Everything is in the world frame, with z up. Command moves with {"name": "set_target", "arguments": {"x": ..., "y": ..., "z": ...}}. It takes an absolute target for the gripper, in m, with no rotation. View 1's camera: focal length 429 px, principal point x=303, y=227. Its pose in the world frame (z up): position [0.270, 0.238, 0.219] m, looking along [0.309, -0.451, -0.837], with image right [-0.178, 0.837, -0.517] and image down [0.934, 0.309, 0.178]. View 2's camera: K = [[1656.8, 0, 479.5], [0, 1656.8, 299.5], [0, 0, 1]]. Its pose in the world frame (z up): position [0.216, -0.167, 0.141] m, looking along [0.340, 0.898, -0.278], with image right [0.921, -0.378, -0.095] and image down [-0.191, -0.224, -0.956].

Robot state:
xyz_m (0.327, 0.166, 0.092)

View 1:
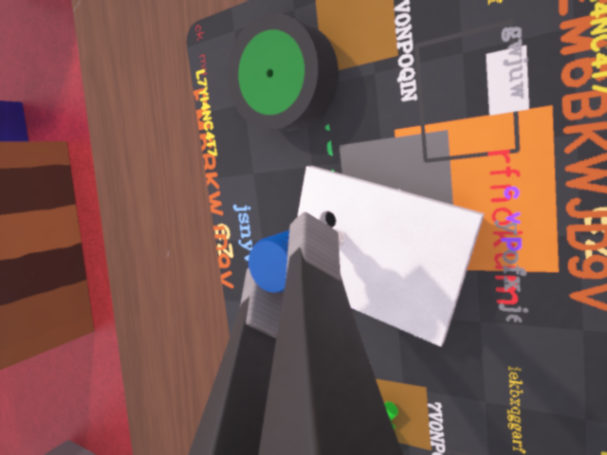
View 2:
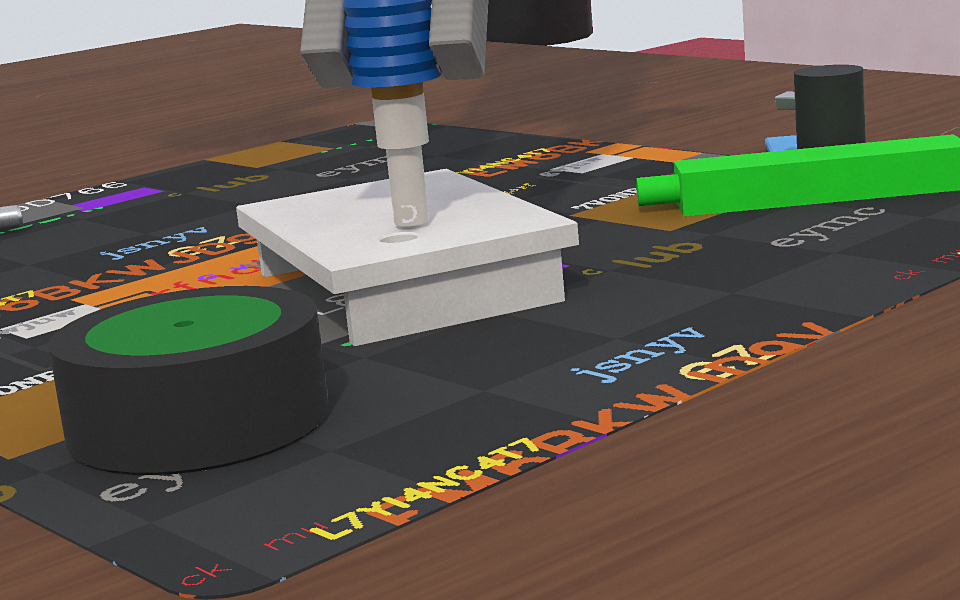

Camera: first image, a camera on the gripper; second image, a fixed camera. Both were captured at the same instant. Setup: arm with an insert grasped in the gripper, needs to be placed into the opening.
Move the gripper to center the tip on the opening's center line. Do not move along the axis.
{"name": "set_target", "arguments": {"x": 0.321, "y": 0.159, "z": 0.092}}
